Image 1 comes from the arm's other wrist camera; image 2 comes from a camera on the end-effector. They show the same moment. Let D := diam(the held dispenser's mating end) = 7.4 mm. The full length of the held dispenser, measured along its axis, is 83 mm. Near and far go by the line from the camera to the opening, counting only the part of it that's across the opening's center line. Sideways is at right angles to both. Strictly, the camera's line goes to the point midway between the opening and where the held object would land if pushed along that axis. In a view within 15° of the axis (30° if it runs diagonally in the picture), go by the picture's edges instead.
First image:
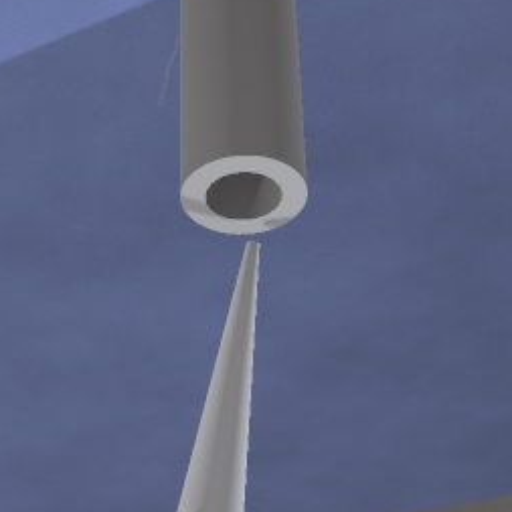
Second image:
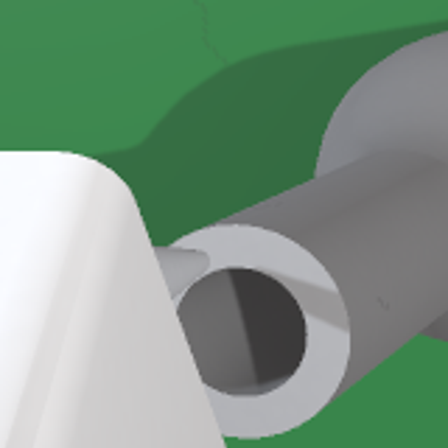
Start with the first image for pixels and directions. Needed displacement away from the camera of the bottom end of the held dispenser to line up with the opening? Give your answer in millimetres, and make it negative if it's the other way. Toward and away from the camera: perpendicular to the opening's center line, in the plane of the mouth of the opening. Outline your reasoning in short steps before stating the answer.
The first image: tip at [253, 244], opening at [243, 196]
The second image: tip at [197, 262], opening at [240, 332]
Let g be the gap along the axis, d the offset away from the first image's camera, and s the offset to the right in the first image
s ≈ 0.9 mm
In the first image it looks 5.2 mm out along the axis: 0.79 g + 0.61 d = 5.2
In the second image it looks -5.0 mm across the axis (down is positive): -0.91 d - 0.42 s = -5.0
Solving: g = 2.7 mm, d = 5.1 mm
Answer: -5.1
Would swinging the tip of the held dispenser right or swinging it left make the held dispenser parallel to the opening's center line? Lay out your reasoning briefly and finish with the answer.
Tip at [253, 244]
30 mm back along its center line: [212, 500]
If it were straight, that would be at [262, 492]
The difference has a component of 50.0 px left
At about 9.94 px/mm, that's 50.0 / 9.94 = 5.0 mm
Its back end leans asin(5.0 / 30) = 10° that way, so its tip points right
Answer: Left
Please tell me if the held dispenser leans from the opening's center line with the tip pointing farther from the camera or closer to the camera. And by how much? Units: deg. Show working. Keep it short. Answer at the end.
If it were straight, the held dispenser would be seen about 55° from end-on
It's seen about 61° from end-on
Its back end leans 61 - 55 = 6° farther from the camera, so its tip points closer to the camera
Answer: Closer, 6°
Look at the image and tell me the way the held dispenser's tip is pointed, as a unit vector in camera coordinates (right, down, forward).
[0.16, -0.92, 0.36]
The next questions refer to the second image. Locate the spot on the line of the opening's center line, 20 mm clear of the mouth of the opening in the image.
[108, 412]
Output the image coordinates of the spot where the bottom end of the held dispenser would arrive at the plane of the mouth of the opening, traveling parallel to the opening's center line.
[213, 254]
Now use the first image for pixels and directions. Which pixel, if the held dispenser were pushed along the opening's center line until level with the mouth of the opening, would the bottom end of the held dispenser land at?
[252, 224]
